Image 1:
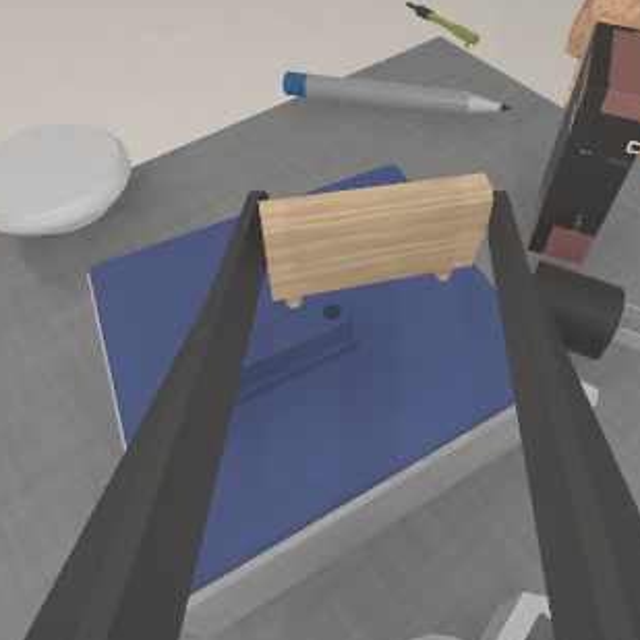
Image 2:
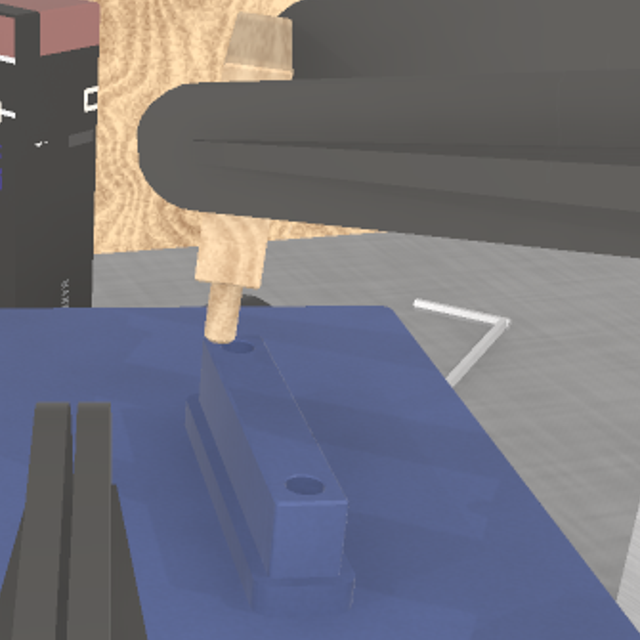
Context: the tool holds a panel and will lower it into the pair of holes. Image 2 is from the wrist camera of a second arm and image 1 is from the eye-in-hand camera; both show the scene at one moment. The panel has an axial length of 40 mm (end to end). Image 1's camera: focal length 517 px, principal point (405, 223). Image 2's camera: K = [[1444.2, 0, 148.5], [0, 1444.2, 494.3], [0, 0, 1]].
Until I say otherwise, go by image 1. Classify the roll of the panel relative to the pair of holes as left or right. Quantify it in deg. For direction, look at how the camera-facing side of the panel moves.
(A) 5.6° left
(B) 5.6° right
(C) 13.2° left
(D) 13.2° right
C

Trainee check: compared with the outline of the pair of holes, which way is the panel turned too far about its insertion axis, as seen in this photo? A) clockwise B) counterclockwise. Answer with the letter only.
A

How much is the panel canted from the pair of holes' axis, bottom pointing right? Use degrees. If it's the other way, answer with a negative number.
-3.5

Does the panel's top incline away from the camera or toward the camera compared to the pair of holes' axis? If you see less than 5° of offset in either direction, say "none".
none

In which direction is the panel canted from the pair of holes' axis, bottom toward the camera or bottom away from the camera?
away

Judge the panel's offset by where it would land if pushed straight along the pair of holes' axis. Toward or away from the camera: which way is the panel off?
Away from the camera

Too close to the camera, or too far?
Too far.

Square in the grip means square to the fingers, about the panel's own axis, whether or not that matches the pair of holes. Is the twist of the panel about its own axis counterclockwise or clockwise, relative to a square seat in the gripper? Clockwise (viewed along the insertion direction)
counterclockwise
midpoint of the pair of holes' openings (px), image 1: (257, 344)
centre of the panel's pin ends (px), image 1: (370, 288)
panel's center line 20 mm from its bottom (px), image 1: (376, 248)
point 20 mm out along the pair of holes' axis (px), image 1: (244, 304)
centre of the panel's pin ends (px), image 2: (225, 294)
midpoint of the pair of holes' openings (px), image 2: (268, 408)
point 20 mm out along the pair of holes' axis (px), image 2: (280, 273)
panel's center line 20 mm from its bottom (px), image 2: (243, 170)
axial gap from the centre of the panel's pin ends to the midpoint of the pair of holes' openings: 0.4 cm
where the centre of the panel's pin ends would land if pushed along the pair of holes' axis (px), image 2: (223, 315)
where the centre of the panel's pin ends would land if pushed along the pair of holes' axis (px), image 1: (370, 295)

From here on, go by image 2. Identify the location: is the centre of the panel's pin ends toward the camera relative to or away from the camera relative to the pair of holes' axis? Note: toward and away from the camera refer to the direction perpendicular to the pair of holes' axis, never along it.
away

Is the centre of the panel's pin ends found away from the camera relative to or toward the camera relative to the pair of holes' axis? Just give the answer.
away
